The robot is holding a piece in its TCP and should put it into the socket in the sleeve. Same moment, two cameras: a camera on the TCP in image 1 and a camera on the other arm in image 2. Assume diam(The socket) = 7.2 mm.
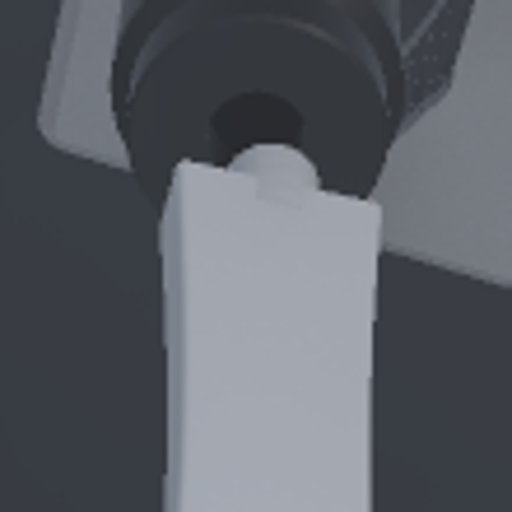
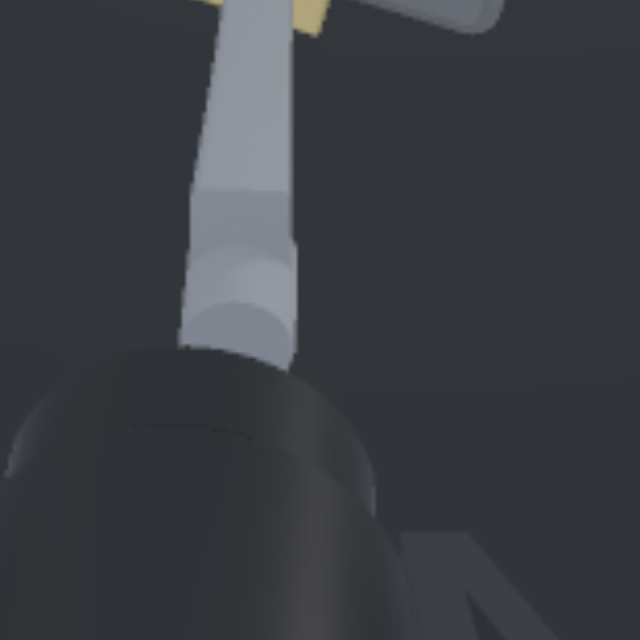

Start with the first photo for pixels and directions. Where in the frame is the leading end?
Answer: [271, 184]
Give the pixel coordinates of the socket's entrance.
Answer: [257, 138]
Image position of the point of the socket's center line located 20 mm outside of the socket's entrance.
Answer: [254, 276]
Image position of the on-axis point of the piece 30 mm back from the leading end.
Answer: [268, 430]
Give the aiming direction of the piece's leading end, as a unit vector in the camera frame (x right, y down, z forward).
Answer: [0.00, -0.43, 0.90]
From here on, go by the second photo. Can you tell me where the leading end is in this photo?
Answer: [236, 347]
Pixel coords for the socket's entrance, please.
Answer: [191, 488]
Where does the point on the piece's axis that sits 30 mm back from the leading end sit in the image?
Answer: [257, 56]
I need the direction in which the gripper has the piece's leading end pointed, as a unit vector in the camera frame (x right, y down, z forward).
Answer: [-0.07, 0.43, -0.90]
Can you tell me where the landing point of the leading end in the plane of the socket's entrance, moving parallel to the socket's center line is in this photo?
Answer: [227, 481]
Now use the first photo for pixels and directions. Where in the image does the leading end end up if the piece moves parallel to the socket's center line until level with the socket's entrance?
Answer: [271, 117]
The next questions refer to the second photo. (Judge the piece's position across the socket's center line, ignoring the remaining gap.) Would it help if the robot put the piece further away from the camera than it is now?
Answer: Yes
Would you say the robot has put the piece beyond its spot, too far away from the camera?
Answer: No
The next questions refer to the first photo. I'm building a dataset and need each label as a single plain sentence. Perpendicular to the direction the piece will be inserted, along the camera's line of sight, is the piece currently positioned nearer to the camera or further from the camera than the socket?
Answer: It is positioned nearer to the camera.
